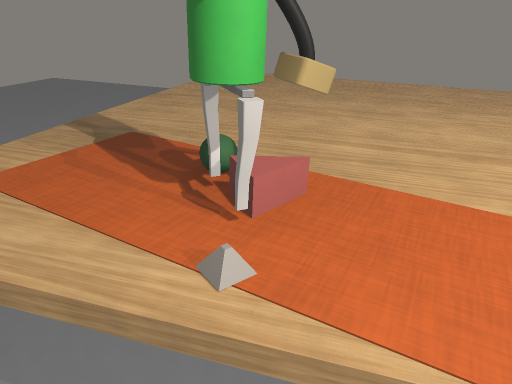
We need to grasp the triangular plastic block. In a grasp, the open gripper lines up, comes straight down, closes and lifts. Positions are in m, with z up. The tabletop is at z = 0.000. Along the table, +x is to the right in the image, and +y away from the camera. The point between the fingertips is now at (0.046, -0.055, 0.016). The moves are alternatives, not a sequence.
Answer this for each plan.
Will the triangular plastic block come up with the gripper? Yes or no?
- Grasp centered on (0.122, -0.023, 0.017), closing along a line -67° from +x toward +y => Yes
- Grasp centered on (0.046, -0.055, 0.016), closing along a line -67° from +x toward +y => No
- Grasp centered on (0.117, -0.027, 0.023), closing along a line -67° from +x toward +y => Yes
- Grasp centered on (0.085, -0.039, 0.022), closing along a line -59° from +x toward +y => Yes
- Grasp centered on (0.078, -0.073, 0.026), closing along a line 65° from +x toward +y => No
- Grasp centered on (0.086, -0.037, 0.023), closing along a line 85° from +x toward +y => No
